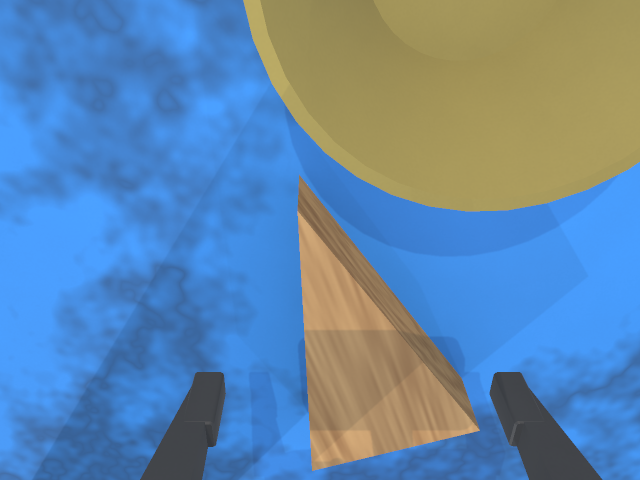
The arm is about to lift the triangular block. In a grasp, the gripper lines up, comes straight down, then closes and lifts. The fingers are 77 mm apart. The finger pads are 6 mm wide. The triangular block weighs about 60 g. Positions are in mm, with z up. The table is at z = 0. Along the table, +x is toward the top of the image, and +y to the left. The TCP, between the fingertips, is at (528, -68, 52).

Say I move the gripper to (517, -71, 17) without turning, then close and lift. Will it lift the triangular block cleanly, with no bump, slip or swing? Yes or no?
Yes

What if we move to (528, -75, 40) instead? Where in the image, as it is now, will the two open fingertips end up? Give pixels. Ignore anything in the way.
(254, 354) and (501, 354)

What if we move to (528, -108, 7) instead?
(354, 292) and (564, 293)

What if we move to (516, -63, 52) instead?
(211, 414) and (467, 414)

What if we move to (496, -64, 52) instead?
(221, 459) and (462, 458)
